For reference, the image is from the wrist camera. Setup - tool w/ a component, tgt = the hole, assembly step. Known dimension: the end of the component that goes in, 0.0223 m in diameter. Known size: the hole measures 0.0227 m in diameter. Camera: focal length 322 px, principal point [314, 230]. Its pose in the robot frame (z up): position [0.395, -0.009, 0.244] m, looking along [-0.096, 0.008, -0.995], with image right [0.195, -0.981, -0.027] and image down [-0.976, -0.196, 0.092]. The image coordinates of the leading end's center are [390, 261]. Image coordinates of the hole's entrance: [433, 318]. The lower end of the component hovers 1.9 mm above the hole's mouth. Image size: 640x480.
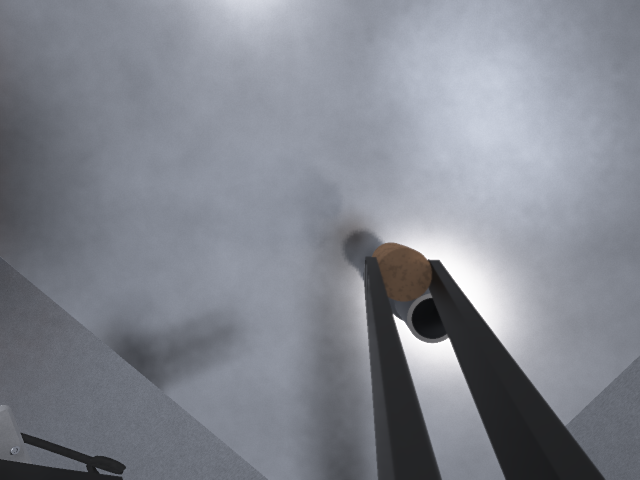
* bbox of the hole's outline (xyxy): [411, 297, 454, 338]
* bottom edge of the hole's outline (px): [432, 338]
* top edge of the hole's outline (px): [433, 297]
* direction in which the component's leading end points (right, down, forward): [0.03, -0.10, 0.99]
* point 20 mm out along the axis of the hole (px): [447, 333]
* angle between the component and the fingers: 21°
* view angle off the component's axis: 16°
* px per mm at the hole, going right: 1.9
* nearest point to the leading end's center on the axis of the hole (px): [434, 319]
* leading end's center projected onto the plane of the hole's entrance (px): [389, 260]
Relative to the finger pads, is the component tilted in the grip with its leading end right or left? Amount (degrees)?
right, 1°
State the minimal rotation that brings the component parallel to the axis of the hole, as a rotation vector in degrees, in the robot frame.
[0, 1, 0]
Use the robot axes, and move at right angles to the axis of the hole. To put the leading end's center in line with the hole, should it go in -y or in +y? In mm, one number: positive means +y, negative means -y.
-29.1
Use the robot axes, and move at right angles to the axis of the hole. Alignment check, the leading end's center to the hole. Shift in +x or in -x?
-x
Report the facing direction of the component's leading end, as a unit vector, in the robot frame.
[0.01, 0.00, -1.00]
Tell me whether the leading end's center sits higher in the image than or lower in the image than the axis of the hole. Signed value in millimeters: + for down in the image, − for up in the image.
-31.0
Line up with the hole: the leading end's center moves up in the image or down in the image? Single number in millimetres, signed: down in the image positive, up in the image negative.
+31.0
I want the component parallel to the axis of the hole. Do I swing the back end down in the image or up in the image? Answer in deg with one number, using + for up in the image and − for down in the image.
+1
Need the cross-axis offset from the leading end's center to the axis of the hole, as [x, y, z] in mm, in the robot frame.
[-25.9, -29.1, 0.0]
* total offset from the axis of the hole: 38.9 mm
